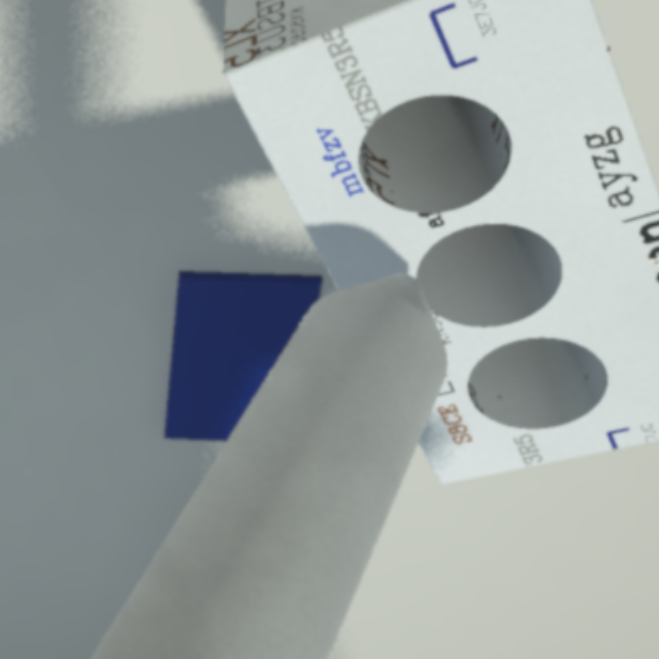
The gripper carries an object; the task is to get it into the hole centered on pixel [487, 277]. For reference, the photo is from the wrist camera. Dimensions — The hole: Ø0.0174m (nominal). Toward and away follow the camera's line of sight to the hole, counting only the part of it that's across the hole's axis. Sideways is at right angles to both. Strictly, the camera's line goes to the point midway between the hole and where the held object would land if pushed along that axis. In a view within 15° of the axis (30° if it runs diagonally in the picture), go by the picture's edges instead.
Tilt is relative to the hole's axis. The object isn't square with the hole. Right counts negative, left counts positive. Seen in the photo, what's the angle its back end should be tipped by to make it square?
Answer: -17°

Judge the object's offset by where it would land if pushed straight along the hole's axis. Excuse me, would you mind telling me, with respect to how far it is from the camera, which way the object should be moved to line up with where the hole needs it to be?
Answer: Farther from the camera

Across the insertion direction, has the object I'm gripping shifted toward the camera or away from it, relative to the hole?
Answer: It has shifted toward the camera.

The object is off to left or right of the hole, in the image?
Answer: Left

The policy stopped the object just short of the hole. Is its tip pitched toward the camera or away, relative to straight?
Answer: Its tip is pitched away from the camera.

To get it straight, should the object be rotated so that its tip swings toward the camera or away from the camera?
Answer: Toward the camera

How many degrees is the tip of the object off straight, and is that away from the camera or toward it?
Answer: 13°, away from the camera
